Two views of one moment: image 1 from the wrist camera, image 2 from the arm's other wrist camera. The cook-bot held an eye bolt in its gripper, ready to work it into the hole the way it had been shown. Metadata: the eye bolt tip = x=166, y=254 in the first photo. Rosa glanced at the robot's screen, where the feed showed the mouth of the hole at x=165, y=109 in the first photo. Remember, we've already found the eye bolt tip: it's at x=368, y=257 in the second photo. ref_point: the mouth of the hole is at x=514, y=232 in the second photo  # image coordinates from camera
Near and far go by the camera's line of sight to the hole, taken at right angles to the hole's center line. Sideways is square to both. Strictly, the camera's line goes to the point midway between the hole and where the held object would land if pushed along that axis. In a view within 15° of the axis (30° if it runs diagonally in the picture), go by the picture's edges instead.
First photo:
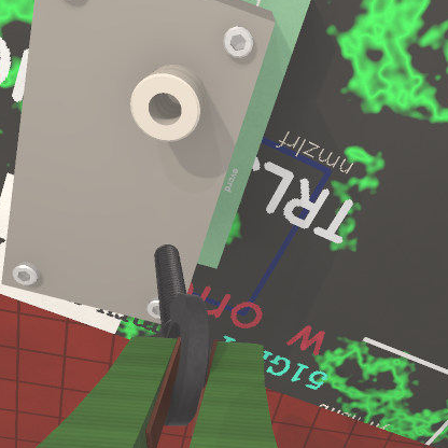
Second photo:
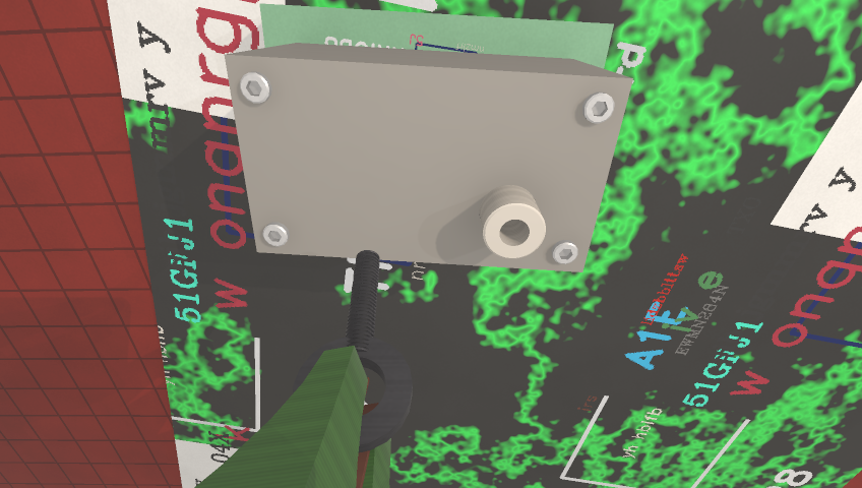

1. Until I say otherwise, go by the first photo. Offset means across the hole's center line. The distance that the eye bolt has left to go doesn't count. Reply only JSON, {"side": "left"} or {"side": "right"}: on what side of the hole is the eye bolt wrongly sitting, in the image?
{"side": "right"}
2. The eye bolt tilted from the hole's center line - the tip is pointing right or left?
left
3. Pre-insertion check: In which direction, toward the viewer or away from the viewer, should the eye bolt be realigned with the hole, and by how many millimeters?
Toward the viewer, 27 mm
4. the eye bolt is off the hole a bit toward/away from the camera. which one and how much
away, 27 mm
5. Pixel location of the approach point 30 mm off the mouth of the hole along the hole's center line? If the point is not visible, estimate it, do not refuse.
x=112, y=172
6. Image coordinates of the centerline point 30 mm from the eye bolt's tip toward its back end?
x=182, y=362
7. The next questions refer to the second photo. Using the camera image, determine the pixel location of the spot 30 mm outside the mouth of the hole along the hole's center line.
x=545, y=332
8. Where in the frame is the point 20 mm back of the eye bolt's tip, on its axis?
x=359, y=341
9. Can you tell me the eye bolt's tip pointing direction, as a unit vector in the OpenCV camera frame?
[-0.03, -0.69, 0.73]
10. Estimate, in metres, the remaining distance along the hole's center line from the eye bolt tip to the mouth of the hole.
0.001 m
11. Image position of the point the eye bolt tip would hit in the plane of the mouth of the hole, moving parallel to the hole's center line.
x=368, y=256
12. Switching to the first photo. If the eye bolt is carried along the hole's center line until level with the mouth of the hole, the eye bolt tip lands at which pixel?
x=167, y=252
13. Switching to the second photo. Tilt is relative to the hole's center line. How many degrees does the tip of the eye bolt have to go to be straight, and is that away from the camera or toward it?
15°, away from the camera
